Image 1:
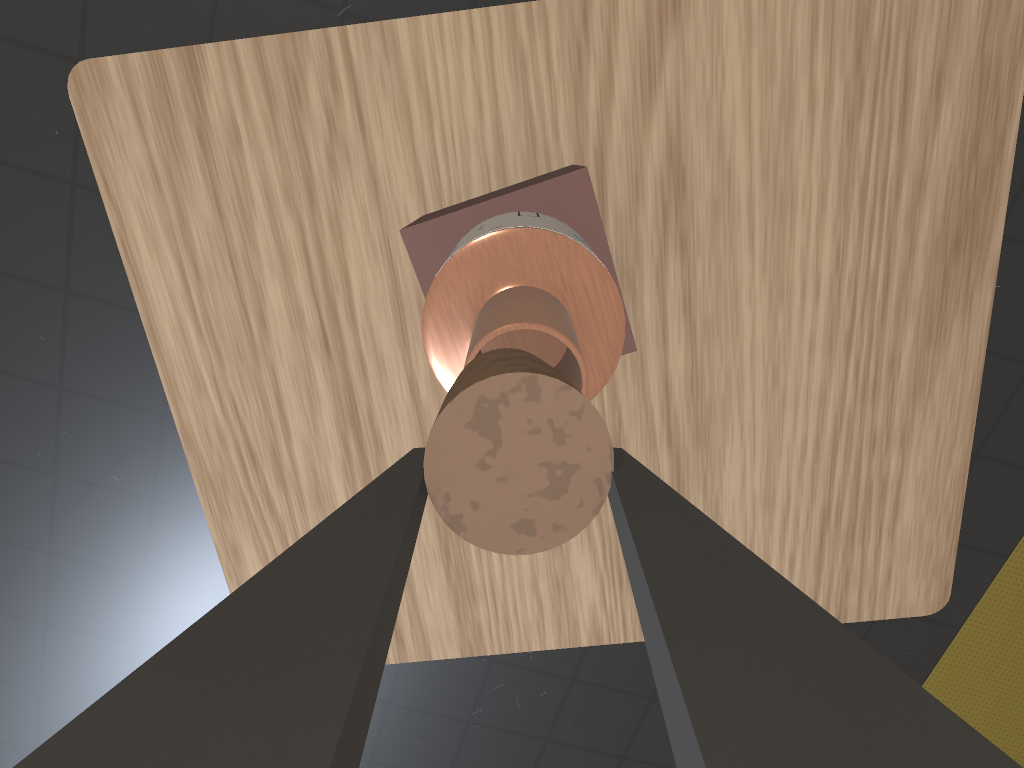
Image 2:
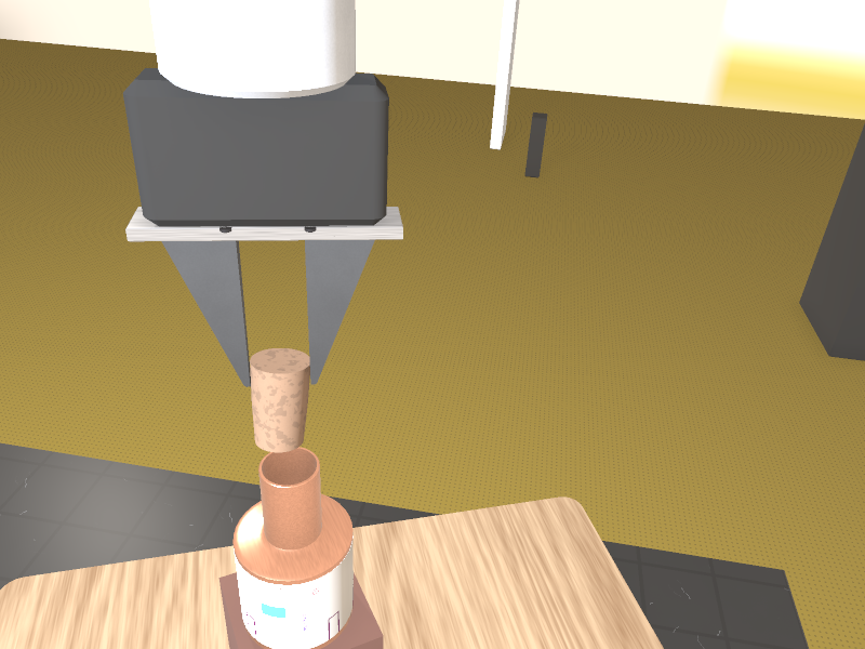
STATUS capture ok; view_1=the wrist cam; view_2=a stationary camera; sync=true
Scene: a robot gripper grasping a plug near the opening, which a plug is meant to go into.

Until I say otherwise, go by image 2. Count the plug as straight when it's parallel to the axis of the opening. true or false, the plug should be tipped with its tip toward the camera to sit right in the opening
false
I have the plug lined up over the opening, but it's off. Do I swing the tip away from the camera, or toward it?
Away from the camera.
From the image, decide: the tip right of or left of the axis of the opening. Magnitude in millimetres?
Left, 4 mm
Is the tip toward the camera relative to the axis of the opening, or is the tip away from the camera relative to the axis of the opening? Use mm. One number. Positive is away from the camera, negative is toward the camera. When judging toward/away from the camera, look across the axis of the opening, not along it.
+2
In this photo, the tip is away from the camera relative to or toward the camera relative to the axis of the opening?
Away
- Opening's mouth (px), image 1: (525, 384)
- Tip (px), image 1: (506, 402)
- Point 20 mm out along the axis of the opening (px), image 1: (526, 416)
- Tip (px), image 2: (279, 439)
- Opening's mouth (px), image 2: (289, 465)
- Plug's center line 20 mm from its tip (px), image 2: (280, 404)
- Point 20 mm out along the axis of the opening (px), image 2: (287, 435)
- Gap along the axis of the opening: 16 mm
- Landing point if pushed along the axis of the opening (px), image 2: (281, 463)
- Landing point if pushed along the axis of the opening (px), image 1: (507, 377)
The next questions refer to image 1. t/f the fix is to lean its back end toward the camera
false
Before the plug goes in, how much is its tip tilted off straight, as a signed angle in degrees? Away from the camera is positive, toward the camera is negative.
+9°
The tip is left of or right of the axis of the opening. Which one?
Left
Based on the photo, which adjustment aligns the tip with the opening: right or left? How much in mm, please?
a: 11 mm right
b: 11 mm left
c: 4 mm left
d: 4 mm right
d
